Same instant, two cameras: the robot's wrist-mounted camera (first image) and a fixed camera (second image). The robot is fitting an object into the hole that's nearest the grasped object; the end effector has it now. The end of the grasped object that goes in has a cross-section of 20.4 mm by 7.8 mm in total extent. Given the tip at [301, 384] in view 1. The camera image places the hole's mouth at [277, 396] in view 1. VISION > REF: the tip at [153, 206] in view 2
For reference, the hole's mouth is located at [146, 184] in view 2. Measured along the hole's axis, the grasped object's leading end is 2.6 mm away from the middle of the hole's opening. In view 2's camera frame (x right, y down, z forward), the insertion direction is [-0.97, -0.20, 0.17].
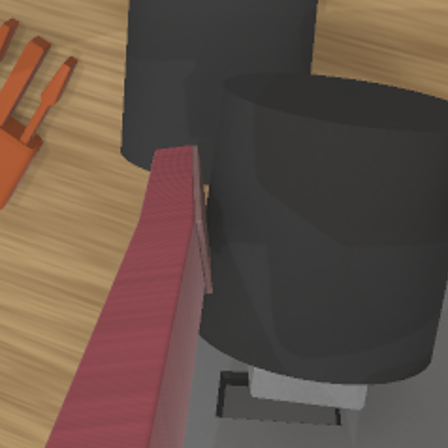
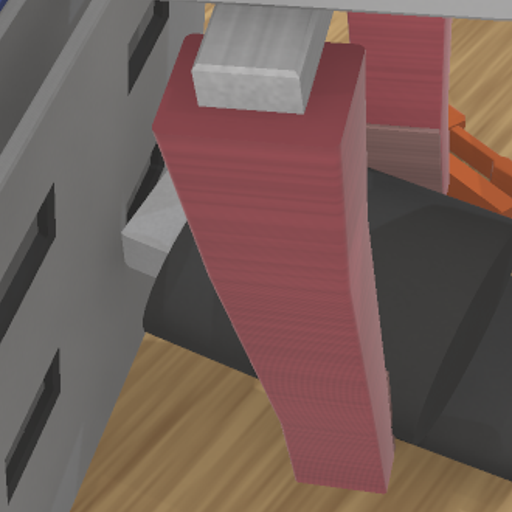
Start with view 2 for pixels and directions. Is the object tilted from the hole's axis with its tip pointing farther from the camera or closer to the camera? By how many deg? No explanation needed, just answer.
10° farther

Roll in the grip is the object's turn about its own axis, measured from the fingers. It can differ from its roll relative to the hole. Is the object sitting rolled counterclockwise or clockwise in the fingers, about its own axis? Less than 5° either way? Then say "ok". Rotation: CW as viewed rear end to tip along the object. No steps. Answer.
ok

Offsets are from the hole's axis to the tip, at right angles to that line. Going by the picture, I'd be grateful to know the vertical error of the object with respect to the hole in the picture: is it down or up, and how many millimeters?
Down, 3.4 mm

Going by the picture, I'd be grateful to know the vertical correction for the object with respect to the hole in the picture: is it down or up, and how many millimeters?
Up, 3.4 mm

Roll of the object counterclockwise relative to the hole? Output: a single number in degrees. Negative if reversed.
+9

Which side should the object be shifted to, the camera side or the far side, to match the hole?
The far side, 3.4 mm.

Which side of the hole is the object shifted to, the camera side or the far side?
The camera side, 3.4 mm.

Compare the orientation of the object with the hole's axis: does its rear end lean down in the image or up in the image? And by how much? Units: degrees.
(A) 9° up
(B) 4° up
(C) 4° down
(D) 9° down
D

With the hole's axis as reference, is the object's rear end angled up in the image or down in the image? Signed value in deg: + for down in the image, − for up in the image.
+9
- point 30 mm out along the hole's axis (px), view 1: [261, 246]
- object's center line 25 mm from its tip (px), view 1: [322, 263]
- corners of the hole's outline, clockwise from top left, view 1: [224, 374], [332, 380], [336, 421], [220, 413]
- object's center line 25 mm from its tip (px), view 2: [289, 259]
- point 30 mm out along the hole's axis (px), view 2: [322, 220]
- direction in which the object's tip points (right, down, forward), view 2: [-0.88, -0.34, 0.34]
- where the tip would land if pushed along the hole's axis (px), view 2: [138, 203]
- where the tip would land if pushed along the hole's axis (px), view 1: [303, 396]

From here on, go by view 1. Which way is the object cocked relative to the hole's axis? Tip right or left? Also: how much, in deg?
14° left

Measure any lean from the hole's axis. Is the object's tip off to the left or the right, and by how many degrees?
The left, 14°
